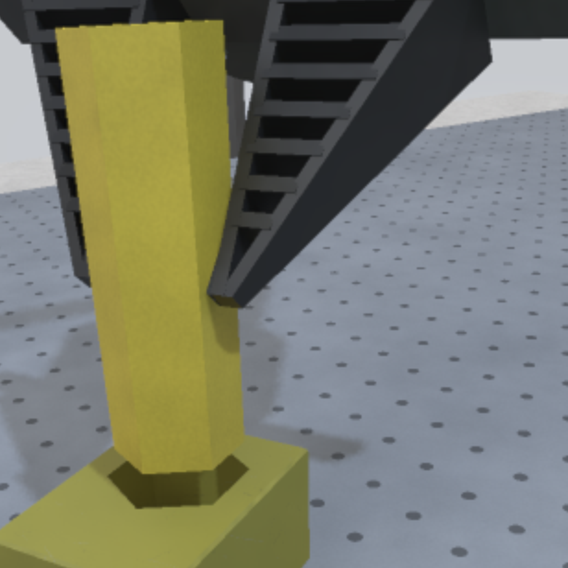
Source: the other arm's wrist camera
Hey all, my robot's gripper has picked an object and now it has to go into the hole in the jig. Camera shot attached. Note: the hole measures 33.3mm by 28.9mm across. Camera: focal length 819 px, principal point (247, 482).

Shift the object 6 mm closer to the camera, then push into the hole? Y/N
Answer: No. That move goes the wrong way. Swing the object's upper end 2° closer to the camera, pivoting on its leading end. Move the object 6 mm farther from the camera. Then push it straight in.
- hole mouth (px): (178, 472)
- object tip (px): (179, 444)
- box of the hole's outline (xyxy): [110, 441, 245, 508]
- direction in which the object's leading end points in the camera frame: [0.04, 0.87, 0.49]
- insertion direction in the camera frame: [0.05, 0.85, 0.53]
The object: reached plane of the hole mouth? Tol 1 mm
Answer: no
